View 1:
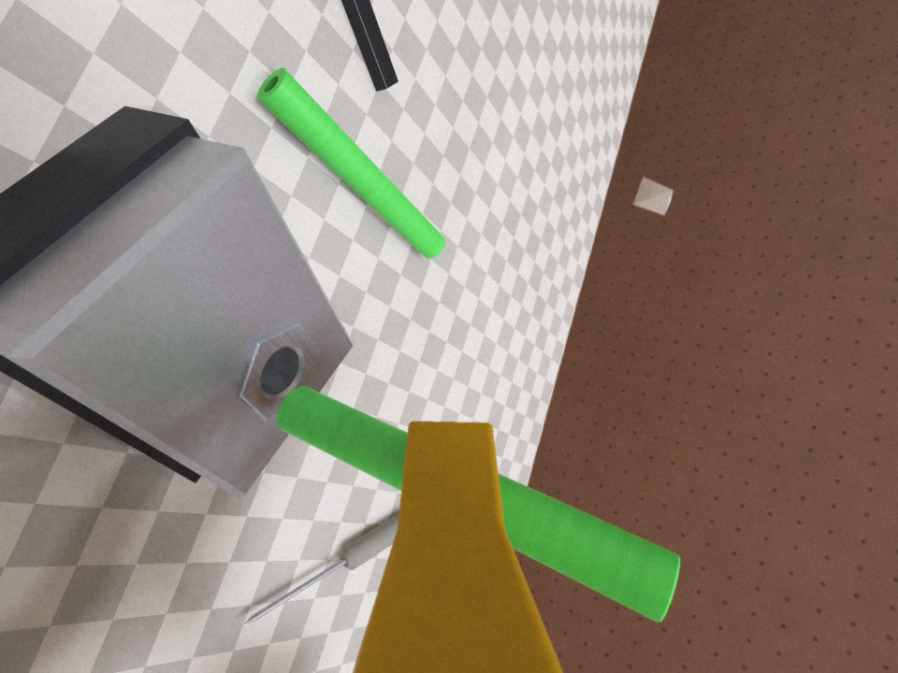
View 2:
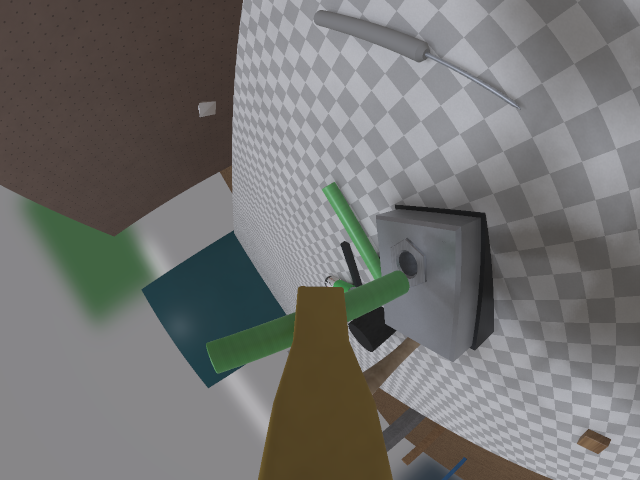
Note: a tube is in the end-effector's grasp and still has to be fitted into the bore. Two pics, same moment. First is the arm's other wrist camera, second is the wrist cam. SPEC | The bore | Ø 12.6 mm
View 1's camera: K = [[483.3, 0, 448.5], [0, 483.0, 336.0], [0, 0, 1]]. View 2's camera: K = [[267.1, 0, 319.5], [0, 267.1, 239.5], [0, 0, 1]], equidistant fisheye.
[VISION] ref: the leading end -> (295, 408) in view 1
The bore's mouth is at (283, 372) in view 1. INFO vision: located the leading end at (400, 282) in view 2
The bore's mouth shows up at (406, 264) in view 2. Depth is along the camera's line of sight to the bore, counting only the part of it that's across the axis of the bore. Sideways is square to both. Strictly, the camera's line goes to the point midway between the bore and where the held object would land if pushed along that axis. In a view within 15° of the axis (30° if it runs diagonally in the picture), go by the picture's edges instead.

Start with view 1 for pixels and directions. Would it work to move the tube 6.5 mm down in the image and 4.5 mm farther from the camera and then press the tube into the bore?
Not yet. That move goes the wrong way. Shift the tube 6.5 mm up in the image and 4.5 mm farther from the camera. Then push it straight in.
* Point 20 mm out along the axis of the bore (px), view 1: (346, 400)
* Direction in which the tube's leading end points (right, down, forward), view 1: [-0.87, -0.30, 0.39]
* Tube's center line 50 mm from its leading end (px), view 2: (296, 327)
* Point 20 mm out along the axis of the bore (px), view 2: (374, 278)
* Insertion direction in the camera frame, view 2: [0.87, -0.26, 0.42]
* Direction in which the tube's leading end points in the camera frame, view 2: [0.87, -0.26, 0.42]
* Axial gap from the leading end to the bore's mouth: 11.7 mm
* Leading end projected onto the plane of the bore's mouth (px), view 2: (418, 273)
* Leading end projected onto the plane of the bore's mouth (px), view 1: (259, 391)
